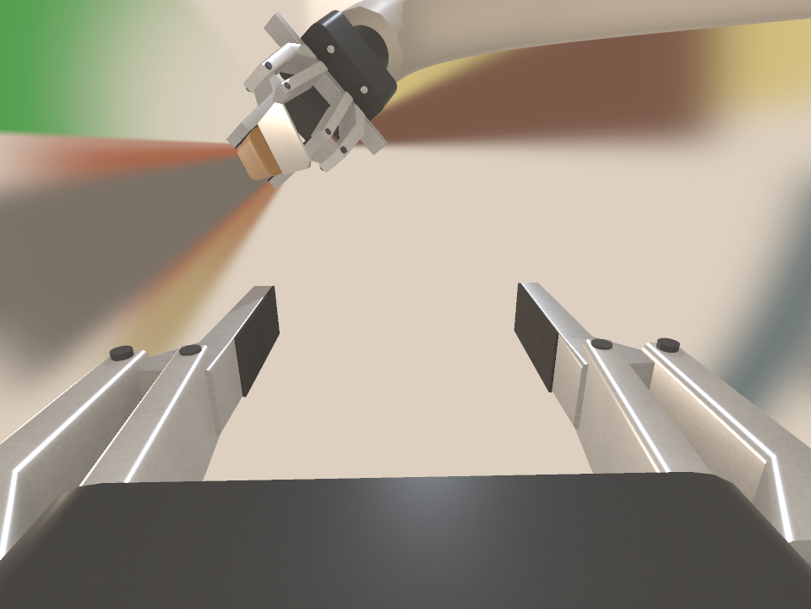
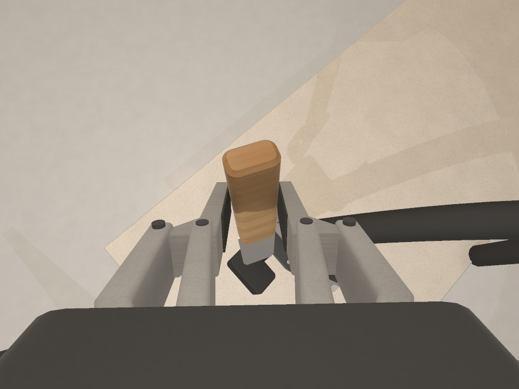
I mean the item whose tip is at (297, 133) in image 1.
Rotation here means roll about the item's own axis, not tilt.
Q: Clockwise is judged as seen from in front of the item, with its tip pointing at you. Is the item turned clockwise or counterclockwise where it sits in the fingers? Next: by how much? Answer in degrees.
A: 19 degrees clockwise
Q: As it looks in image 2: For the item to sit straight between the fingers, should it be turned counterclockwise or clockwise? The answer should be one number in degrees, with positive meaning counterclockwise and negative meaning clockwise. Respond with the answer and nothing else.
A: -19
